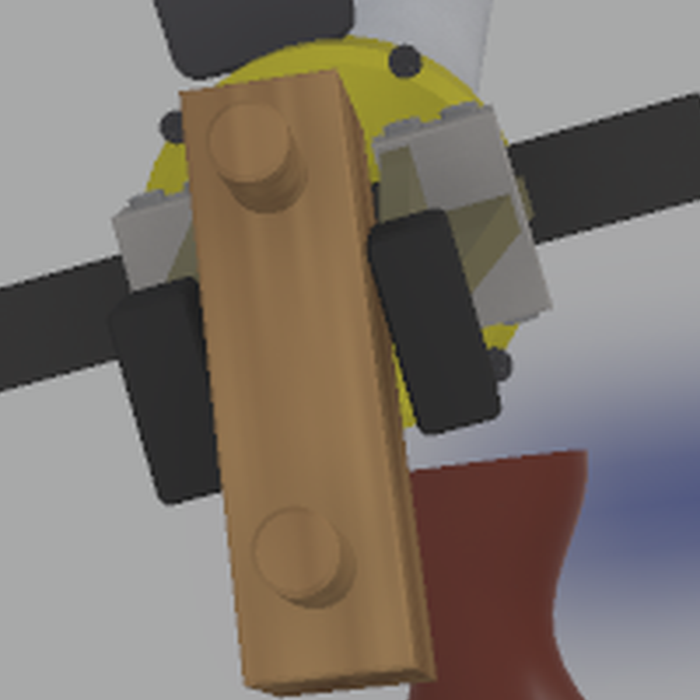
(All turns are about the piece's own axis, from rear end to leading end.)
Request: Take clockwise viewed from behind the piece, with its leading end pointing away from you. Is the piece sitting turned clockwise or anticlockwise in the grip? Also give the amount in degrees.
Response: anticlockwise, 8°
